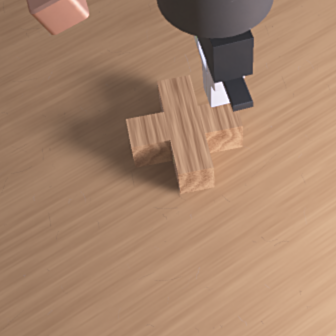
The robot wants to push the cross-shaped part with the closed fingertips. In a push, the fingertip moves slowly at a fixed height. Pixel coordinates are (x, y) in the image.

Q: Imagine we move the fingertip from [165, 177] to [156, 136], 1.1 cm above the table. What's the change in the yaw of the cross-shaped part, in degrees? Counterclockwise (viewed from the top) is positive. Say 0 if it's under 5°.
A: -23
